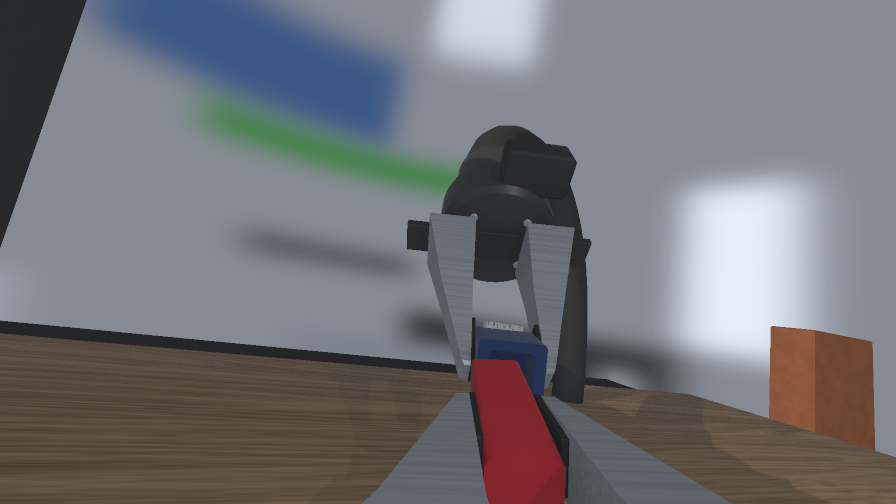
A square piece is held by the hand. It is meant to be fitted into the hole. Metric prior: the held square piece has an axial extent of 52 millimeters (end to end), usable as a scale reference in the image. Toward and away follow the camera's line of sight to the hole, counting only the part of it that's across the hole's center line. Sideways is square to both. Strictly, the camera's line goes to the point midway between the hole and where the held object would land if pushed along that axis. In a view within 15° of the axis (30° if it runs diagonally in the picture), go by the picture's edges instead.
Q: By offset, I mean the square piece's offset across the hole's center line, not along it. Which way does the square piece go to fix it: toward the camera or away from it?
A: Away from the camera, 5.1 mm.

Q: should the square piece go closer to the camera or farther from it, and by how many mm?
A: farther from the camera, 5.1 mm

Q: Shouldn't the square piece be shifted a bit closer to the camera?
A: No

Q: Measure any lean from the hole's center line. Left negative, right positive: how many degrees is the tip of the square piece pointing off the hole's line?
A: 3°

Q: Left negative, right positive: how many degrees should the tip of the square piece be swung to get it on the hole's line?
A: -3°

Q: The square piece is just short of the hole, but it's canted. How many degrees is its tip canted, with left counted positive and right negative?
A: -3°

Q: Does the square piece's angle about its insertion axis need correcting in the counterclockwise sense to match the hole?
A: No.

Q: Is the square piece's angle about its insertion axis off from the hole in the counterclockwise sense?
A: Yes.

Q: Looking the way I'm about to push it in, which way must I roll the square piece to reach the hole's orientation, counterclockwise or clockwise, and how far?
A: Clockwise, 5°.

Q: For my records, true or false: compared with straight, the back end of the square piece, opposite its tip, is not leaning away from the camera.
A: False

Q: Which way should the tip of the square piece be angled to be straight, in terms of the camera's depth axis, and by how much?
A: Away from the camera, 6°

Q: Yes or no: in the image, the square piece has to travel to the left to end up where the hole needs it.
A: No

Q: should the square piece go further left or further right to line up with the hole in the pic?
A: further right
